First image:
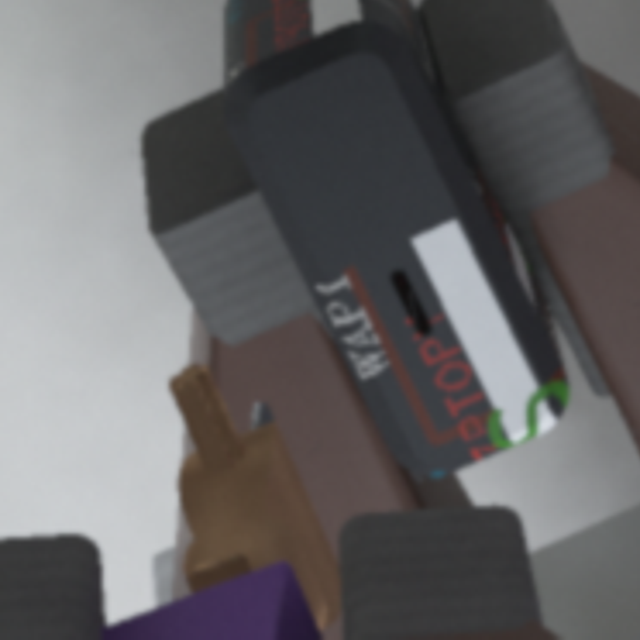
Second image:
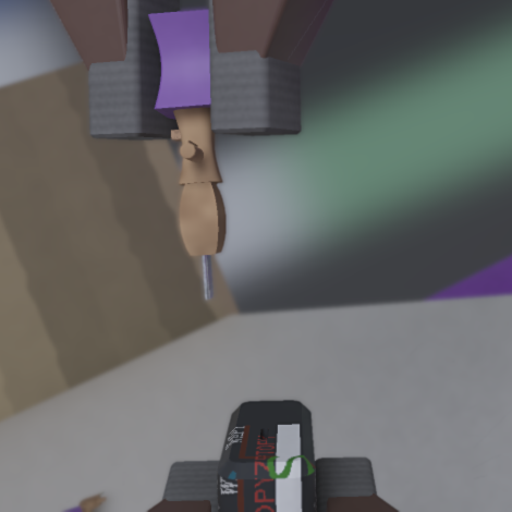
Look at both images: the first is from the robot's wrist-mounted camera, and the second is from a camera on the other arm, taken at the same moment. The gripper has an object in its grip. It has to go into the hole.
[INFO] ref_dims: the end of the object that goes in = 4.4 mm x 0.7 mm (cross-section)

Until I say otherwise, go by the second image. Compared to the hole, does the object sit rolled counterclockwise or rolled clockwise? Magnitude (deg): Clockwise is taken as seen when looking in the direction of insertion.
3 degrees clockwise
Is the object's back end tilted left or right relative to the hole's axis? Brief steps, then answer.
Tip at (209, 298)
30 mm back along its center line: (194, 81)
If it were straight, that would be at (204, 78)
The difference has a component of 11.0 px left
At about 7.34 px/mm, that's 11.0 / 7.34 = 1.5 mm
Its back end leans asin(1.5 / 30) = 3° that way, so its tip points right
=> Left
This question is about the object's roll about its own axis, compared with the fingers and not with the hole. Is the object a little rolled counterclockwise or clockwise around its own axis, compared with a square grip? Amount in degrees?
20 degrees counterclockwise
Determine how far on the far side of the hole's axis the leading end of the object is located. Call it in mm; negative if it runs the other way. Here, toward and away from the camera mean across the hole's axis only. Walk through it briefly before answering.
The second image: tip at (209, 298), hole at (264, 433)
The first image: tip at (274, 433), hole at (411, 303)
Let g be the gap along the axis, d the offset away from the second image's camera, and s the offset to the right in the second image
s ≈ -7.0 mm
In the second image it looks 18.0 mm out along the axis: 0.95 g + 0.3 d + 0.01 s = 18.0
In the first image it looks 5.6 mm out along the axis: 0.44 g - 0.84 d - 0.32 s = 5.6
Solving: g = 17.4 mm, d = 5.1 mm
=> +5.1
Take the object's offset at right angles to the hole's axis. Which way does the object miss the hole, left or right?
left
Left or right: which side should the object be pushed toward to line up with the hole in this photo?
right
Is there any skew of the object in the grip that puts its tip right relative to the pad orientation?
Yes
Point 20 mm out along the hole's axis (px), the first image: (436, 473)
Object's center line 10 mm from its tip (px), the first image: (262, 527)
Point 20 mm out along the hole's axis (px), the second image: (261, 282)
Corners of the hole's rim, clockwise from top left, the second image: (261, 428), (269, 428), (267, 439), (259, 439)
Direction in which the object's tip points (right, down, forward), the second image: [0.08, 1.00, -0.04]
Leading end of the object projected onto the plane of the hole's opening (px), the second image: (212, 424)
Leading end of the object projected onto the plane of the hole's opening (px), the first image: (269, 289)
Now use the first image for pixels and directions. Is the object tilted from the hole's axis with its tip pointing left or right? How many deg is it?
4 degrees right
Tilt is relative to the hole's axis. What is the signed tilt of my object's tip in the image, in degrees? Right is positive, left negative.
4°
